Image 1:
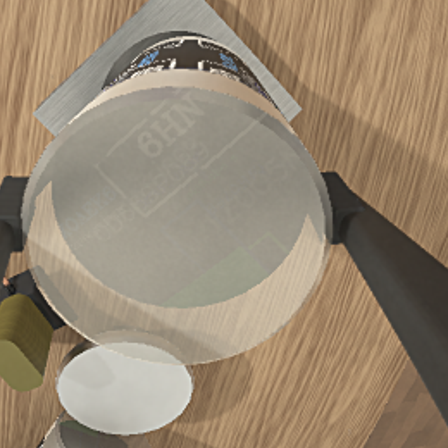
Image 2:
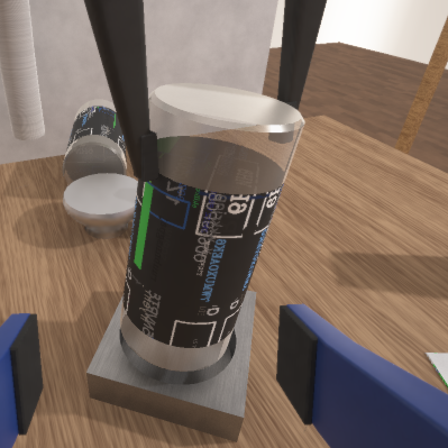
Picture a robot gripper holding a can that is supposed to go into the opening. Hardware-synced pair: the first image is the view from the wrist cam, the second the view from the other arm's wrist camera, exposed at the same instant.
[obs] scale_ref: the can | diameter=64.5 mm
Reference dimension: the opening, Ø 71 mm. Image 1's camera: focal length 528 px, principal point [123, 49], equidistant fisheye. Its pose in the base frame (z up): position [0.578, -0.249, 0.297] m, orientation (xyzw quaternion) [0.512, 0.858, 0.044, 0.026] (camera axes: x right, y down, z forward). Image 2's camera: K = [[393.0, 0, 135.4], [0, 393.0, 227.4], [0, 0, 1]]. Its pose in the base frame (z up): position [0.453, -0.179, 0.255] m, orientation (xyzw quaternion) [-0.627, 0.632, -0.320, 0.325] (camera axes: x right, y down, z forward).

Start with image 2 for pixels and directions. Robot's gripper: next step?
Swing the can's tail end 7° left and 5° toward the camera, pivoting on its leading end. Move the can 2 mm right and 4 mm away from the camera. Then guide it straight in.
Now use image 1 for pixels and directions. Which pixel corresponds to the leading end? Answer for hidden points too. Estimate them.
[188, 108]
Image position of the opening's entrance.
[177, 108]
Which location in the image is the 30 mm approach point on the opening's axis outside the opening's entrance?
[184, 124]
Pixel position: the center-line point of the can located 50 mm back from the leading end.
[185, 138]
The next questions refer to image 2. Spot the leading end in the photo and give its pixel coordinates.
[173, 328]
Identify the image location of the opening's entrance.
[177, 332]
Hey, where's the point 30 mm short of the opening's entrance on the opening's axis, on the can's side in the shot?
[179, 297]
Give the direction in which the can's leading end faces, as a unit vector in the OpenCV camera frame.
[-0.11, 0.84, 0.53]
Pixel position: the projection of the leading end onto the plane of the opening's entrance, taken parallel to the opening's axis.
[172, 336]
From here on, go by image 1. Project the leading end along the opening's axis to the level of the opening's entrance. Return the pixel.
[186, 105]
